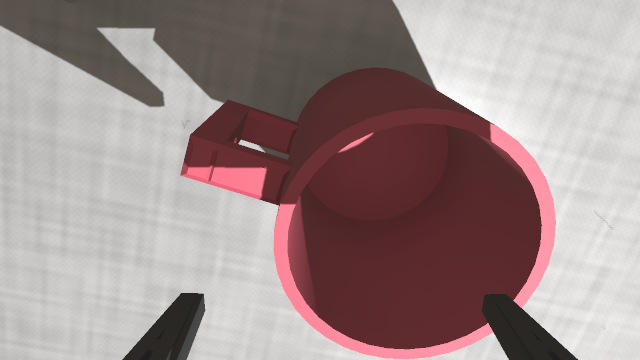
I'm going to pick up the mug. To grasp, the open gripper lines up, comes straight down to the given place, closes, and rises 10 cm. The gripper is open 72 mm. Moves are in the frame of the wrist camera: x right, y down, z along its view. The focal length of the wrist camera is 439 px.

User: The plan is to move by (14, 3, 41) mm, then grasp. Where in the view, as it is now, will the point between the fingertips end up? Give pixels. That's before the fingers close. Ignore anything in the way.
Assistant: (378, 277)

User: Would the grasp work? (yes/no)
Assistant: no
